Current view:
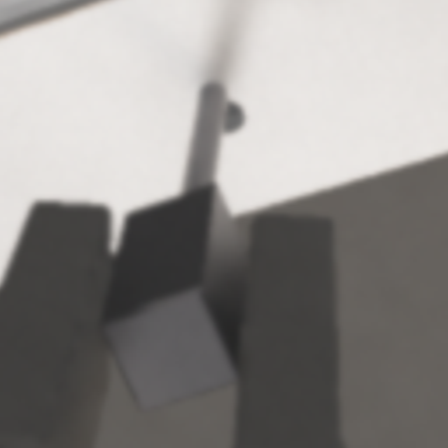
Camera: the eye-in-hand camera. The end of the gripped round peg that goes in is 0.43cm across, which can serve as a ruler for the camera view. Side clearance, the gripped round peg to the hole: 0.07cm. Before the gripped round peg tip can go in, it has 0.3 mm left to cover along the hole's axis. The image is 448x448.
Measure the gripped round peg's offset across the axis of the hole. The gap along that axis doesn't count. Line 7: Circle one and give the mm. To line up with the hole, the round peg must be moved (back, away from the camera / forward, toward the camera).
Back, away from the camera, 3 mm

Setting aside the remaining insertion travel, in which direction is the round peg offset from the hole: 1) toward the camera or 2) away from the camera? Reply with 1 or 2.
1

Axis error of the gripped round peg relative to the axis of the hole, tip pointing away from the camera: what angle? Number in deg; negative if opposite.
+6

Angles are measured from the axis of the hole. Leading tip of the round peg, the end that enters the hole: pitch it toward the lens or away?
Toward the lens

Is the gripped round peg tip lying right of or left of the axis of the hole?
left

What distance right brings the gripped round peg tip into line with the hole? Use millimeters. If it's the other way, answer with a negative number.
+2

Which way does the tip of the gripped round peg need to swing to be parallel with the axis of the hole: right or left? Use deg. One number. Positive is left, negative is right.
-1

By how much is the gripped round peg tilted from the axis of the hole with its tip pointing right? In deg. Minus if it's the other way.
-1

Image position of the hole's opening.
(226, 116)

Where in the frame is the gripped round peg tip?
(213, 94)

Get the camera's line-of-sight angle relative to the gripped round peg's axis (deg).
22

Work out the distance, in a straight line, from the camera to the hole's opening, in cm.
21.8 cm

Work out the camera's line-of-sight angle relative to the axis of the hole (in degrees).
29

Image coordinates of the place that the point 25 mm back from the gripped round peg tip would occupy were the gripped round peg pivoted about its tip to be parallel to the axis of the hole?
(193, 186)

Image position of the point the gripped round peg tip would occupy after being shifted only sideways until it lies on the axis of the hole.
(225, 117)

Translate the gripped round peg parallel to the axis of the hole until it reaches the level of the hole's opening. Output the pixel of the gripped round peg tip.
(213, 93)
